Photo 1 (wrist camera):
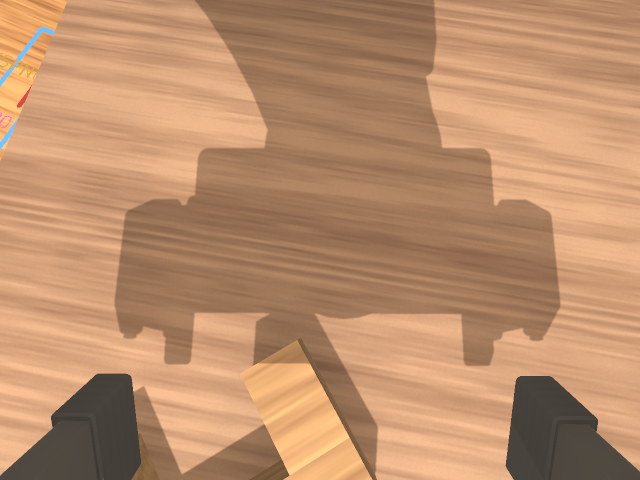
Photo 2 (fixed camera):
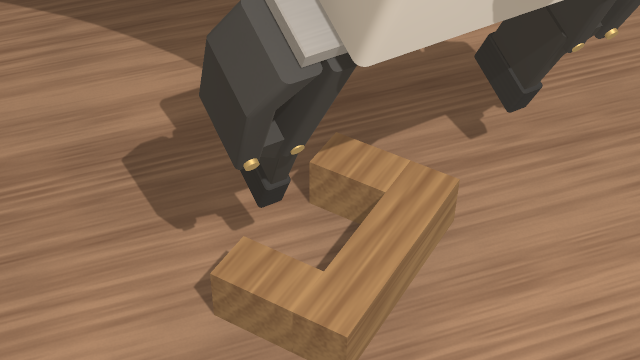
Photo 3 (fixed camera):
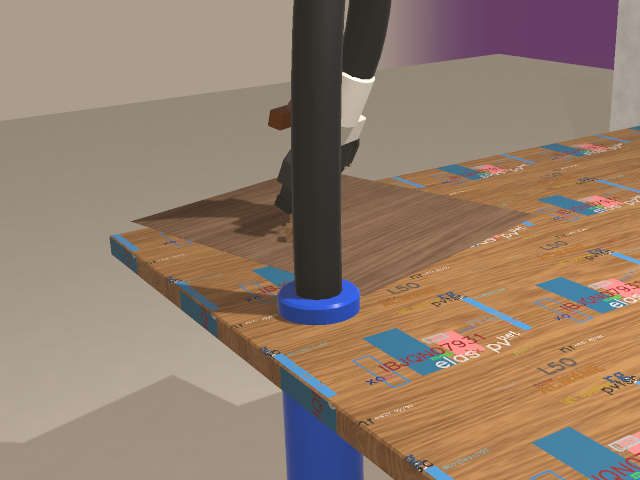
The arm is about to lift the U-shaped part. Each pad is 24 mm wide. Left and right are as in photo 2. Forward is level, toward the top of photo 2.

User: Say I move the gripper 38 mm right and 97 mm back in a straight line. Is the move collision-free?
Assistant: Yes
